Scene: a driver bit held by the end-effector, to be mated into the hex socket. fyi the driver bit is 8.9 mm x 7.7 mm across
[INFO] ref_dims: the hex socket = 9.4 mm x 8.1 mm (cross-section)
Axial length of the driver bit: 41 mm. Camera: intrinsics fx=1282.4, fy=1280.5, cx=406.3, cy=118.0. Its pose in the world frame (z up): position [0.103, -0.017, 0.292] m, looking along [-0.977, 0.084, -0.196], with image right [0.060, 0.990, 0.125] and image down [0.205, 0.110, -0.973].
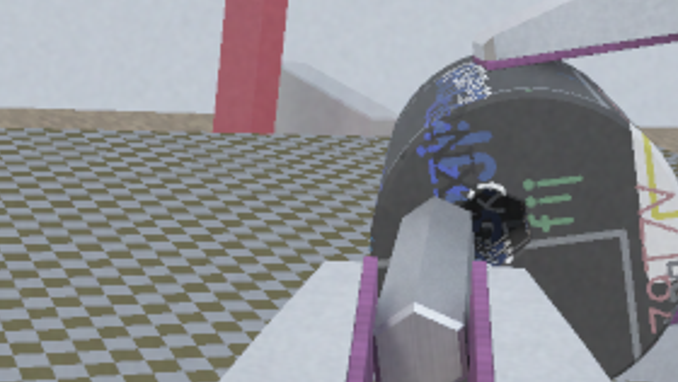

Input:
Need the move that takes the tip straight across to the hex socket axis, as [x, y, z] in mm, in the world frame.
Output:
[0.5, 5.9, 1.1]

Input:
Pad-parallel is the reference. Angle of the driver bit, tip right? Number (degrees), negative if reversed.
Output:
+2

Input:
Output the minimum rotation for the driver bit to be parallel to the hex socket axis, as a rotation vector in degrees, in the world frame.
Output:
[0, 0, 2]

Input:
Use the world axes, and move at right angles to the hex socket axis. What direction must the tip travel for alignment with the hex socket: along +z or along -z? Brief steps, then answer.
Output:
Move right ≈ 6.0 mm, along [0.08, 0.99, 0.13]
Move toward the bottom of the picture ≈ -0.3 mm, along [0.05, 0.12, -0.99]
z: 6.0 × 0.13 + -0.3 × -0.99 = 1.1 mm
Answer: +z

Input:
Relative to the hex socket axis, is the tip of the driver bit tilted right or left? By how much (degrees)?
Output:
2 degrees right

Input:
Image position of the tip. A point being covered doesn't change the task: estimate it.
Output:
(438, 233)

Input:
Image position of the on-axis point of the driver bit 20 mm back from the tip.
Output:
(430, 284)

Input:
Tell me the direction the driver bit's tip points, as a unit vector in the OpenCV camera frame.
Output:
[0.06, -0.16, 0.99]

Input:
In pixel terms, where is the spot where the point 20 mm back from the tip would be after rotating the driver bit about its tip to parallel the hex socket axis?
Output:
(438, 283)

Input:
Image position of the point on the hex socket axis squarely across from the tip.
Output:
(492, 230)

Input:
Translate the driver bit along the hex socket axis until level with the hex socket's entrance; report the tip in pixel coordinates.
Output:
(438, 231)

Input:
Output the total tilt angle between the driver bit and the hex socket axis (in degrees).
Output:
2
